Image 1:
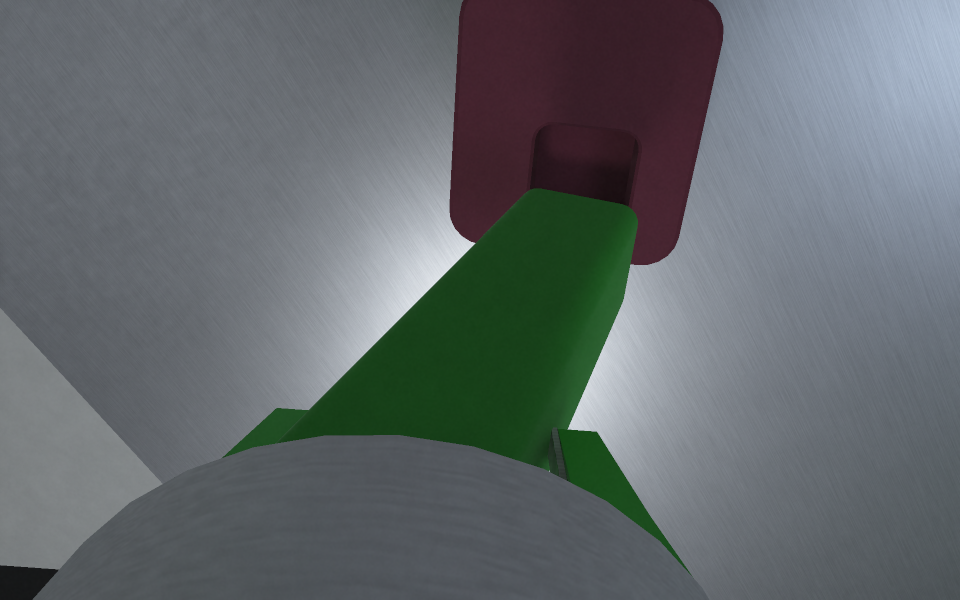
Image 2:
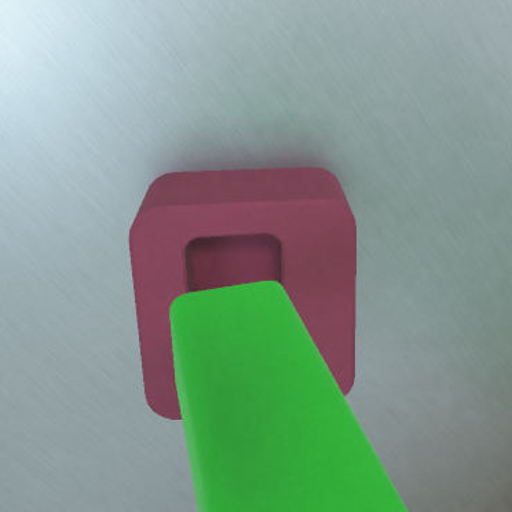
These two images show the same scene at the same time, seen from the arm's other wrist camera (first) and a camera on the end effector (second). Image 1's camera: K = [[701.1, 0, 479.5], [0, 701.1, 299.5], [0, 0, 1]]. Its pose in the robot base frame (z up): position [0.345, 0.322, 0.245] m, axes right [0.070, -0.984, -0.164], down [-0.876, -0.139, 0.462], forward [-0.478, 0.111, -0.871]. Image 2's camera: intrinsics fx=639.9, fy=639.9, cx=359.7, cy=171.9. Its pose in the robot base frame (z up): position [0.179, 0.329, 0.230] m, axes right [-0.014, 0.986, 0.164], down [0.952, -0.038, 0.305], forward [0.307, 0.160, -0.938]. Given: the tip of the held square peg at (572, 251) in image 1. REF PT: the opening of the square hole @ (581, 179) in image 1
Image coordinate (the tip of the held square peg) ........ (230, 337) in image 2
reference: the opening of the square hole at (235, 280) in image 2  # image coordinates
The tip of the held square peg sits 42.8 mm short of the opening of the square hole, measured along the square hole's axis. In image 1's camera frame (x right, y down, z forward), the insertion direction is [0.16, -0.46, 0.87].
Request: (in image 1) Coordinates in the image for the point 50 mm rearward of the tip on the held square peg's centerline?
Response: (509, 346)
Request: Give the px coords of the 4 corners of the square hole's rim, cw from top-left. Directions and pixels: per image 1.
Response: (536, 123), (641, 134), (624, 232), (526, 219)
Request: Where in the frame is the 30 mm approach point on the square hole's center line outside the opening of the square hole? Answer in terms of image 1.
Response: (577, 214)
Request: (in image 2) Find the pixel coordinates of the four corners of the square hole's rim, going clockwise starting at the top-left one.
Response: (183, 239), (280, 234), (283, 317), (190, 324)
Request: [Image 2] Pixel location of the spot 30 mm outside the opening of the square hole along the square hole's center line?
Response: (233, 328)
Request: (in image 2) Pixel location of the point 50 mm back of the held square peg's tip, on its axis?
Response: (276, 469)
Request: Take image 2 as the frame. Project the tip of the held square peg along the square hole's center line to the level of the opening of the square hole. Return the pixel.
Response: (234, 265)
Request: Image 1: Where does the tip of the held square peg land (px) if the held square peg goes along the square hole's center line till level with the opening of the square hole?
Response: (579, 195)
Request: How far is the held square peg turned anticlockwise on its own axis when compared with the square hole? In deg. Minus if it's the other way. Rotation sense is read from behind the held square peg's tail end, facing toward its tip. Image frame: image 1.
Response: 0
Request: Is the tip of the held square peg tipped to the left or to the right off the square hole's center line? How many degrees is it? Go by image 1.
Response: Right, 11°
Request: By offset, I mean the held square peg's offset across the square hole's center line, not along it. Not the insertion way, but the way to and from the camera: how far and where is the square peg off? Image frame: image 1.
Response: 5.2 mm too far from the camera
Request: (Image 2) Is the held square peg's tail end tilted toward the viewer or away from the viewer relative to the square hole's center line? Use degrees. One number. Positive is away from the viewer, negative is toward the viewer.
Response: -1
